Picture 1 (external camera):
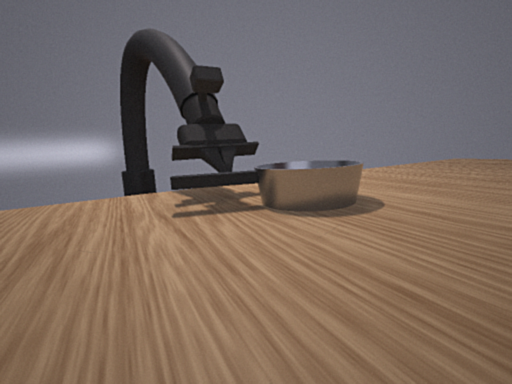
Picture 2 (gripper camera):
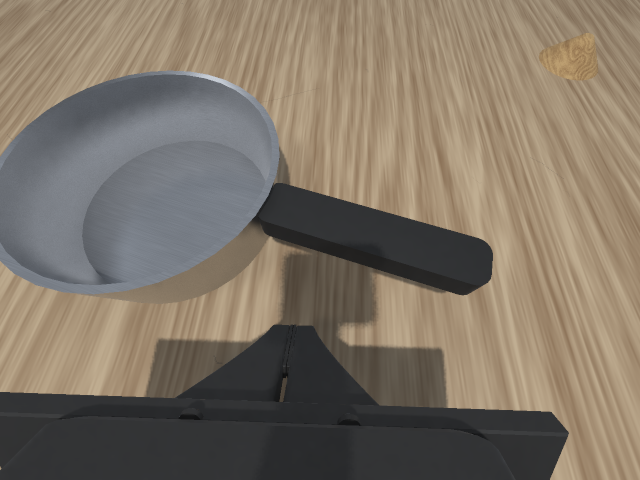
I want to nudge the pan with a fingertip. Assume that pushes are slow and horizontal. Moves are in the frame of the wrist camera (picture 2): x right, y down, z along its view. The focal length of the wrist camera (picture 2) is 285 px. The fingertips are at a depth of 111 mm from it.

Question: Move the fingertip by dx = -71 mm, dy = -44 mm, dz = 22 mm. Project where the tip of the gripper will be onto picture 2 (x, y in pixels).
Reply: (143, 219)

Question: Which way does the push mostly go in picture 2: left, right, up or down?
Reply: left

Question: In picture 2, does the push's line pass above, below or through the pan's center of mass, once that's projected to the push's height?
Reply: Below it

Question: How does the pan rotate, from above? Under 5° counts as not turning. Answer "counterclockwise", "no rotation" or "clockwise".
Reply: clockwise
